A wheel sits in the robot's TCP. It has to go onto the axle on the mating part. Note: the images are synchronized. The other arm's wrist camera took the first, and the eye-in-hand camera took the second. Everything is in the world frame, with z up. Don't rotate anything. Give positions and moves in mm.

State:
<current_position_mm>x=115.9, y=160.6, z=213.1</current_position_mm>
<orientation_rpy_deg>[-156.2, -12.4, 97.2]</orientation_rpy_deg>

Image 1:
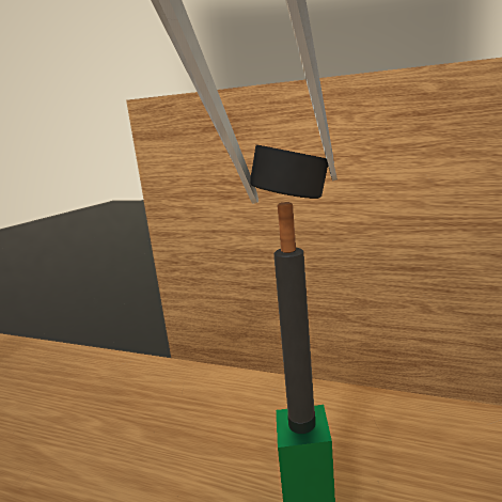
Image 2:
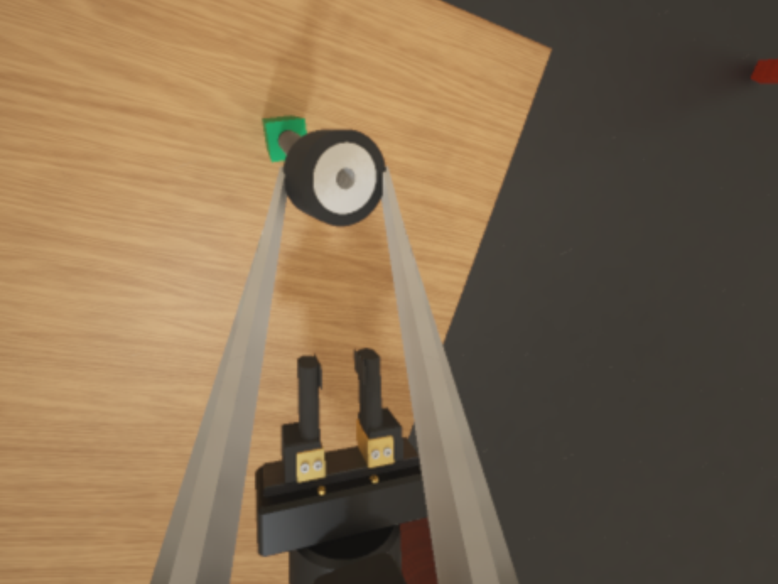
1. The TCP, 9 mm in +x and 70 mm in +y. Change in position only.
x=9.0, y=70.0, z=0.0
